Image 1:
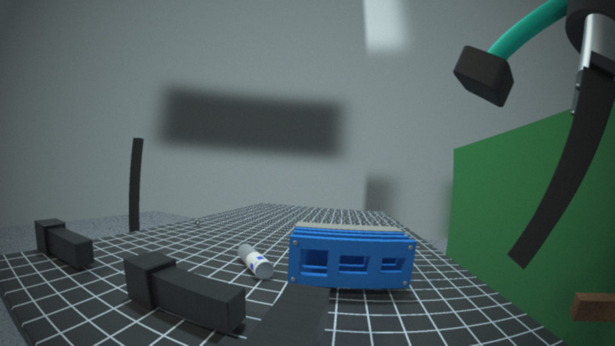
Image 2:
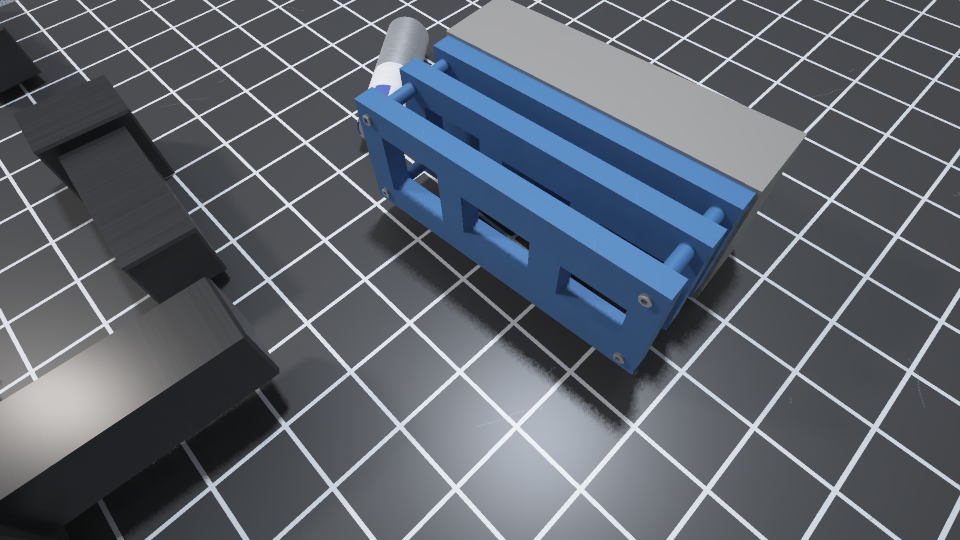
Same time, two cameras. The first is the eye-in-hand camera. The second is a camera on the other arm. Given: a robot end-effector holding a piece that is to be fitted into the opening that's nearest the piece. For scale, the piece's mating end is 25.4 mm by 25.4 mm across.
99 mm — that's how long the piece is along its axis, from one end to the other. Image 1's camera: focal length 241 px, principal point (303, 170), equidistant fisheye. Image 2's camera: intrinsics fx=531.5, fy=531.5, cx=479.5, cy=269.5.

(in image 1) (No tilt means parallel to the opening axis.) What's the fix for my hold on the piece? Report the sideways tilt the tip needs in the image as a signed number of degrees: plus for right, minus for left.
-9°
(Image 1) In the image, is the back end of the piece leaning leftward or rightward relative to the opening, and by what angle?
Leftward, 9°
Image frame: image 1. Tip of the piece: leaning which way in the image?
Right
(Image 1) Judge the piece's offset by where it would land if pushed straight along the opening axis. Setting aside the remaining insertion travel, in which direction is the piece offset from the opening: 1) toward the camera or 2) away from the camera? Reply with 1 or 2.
2
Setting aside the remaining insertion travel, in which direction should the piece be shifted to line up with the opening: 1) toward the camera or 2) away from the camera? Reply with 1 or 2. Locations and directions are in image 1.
1
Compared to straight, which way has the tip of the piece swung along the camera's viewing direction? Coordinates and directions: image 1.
Toward the camera
